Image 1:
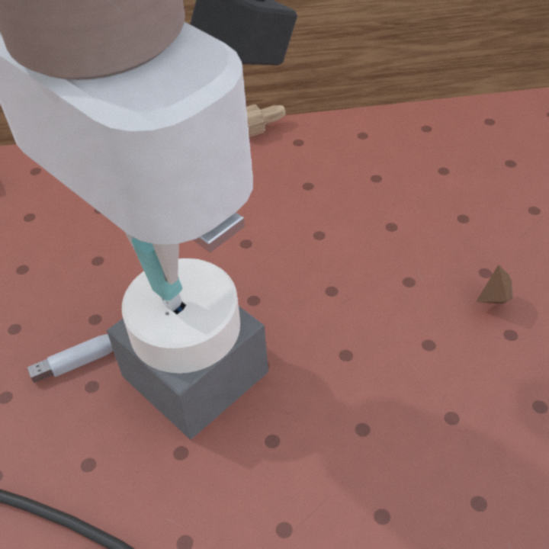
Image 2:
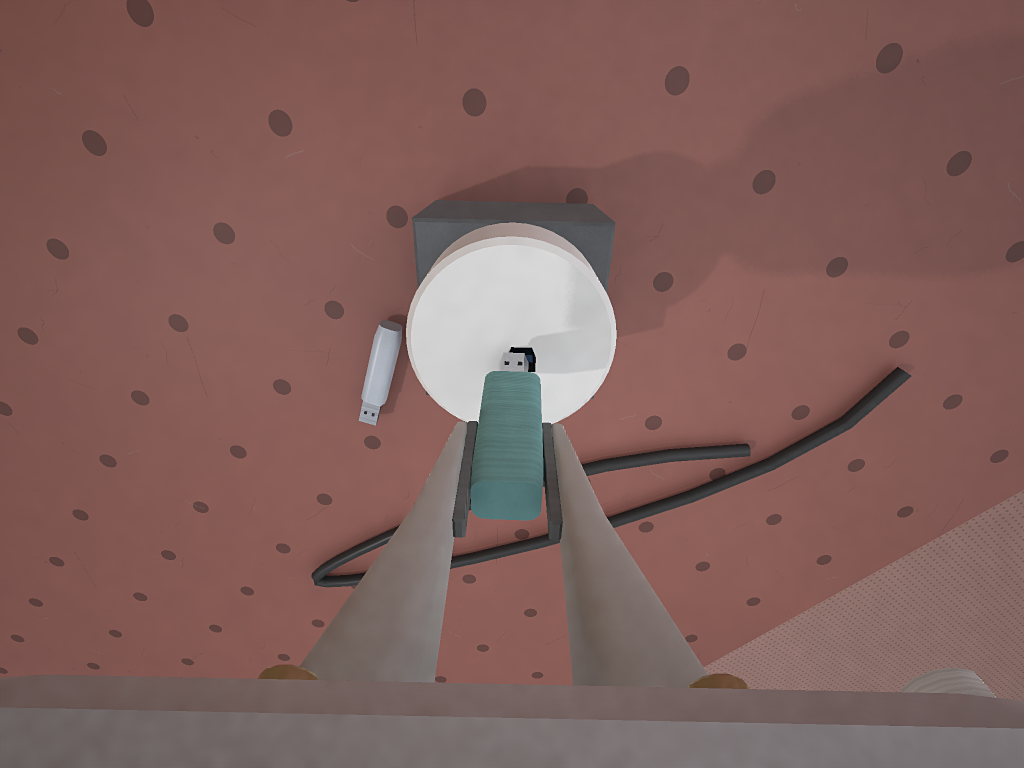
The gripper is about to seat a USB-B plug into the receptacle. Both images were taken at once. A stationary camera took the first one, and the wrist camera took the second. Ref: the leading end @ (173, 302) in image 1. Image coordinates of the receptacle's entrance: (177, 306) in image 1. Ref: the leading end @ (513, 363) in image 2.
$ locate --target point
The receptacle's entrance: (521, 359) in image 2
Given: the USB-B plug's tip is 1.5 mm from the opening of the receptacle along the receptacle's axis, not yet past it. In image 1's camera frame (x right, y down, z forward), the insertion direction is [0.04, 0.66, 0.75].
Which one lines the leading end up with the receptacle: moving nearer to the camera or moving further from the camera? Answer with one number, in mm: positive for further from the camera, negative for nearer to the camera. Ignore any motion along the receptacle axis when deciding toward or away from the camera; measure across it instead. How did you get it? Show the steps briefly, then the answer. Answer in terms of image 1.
Image 1: leading end at (173, 302), receptacle at (177, 306)
Image 2: leading end at (513, 363), receptacle at (521, 359)
Let g be the gap along the axis, d the offset away from image 1's camera, and s the offset to the right in image 1
s ≈ -1.5 mm
In image 1 it looks 2.1 mm out along the axis: 0.64 g + 0.77 d = 2.1
In image 2 it looks 1.0 mm out along the axis: 0.43 g - 0.51 d - 0.75 s = 1.0
Solving: g = 1.5 mm, d = 1.5 mm
Answer: -1.5
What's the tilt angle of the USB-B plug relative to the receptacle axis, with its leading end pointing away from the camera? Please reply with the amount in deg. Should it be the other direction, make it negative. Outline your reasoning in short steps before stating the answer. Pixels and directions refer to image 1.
Leading end at (173, 302)
30 mm back along its center line: (158, 266)
If it were straight, that would be at (164, 262)
The difference has a component of 1.8 px nearer to the camera
At about 1.55 px/mm, that's 1.8 / 1.55 = 1.2 mm
Its rear end leans asin(1.2 / 30) = 2° that way, so its leading end points further from the camera
Answer: 2
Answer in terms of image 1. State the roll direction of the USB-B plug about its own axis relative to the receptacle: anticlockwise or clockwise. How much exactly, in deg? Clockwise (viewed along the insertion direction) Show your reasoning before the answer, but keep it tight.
Across its leading end, its midline runs from (168, 307) to (178, 298)
Matched to the receptacle, that would run from (168, 307) to (178, 298)
So it's rolled about 0°
Answer: 0°
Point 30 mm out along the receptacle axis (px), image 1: (168, 266)
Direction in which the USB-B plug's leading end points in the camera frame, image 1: [0.13, 0.60, 0.79]
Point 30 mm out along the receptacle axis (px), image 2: (522, 417)
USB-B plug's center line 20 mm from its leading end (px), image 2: (511, 407)
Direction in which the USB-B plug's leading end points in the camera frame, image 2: [0.03, -0.57, 0.82]
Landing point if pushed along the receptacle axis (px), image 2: (513, 361)
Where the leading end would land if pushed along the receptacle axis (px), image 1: (173, 304)
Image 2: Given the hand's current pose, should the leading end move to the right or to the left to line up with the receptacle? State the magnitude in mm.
2.1 mm right
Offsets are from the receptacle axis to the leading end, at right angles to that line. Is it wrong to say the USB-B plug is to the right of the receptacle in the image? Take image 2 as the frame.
Yes
